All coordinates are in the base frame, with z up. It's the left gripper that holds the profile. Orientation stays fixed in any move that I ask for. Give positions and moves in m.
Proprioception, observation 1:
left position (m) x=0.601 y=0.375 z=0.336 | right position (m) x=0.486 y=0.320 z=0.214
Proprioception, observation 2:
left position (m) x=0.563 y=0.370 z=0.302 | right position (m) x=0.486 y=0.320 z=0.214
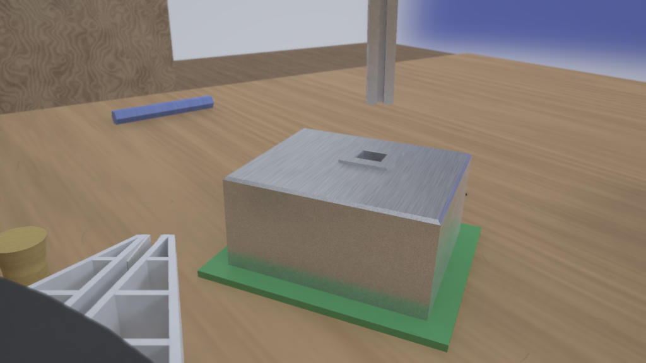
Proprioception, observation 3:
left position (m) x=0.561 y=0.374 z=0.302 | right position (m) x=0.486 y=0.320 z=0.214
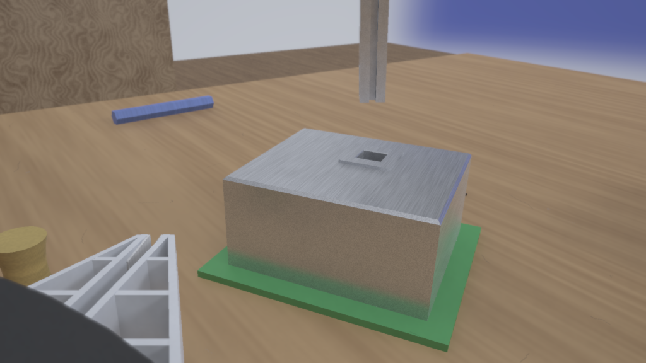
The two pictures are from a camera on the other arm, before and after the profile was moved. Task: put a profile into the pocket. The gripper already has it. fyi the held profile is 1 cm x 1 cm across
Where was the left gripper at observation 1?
x=0.601 y=0.375 z=0.336
